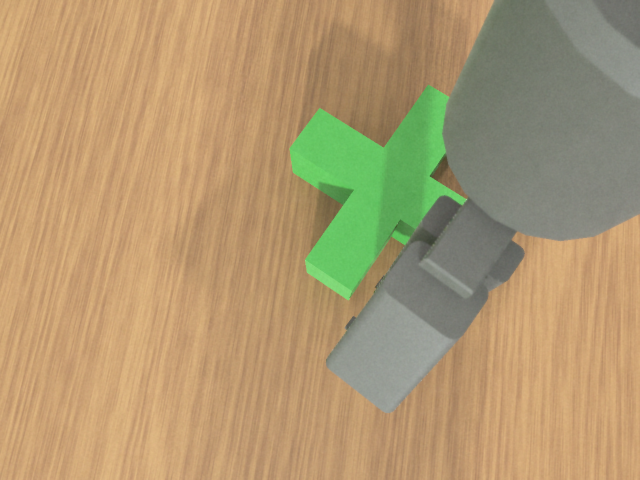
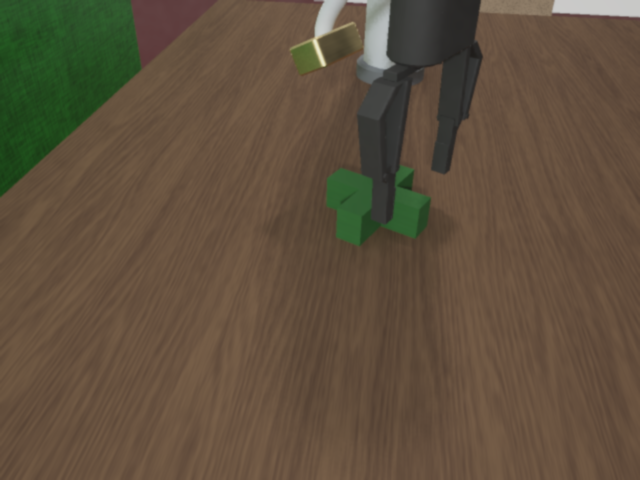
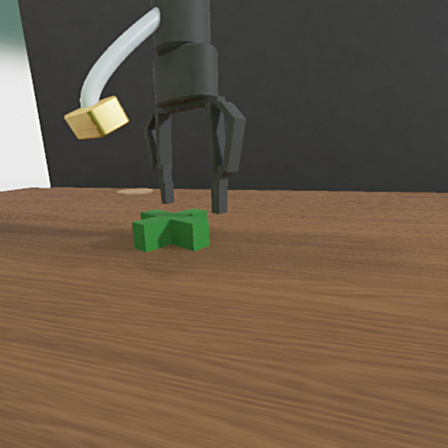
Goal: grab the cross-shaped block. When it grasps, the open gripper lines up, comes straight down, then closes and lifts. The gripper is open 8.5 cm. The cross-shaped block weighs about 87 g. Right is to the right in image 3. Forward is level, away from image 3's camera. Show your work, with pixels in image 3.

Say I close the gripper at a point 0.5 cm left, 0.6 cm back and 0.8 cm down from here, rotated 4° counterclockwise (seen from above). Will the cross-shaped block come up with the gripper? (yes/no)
Open fingertips: (164, 210) and (213, 219)
Their height above the table: 2.5 cm
Way in: clear.
The fingers overlap it by 0.4 cm from their tips.
Width at the pads: 2.1 cm
Once gripped, the pads press on it head-on.
Weight: about 87 g
Center of mass: (172, 228), 2.3 cm horizontally from the middle of where it's gripped
The pads can hold that.
Answer: yes
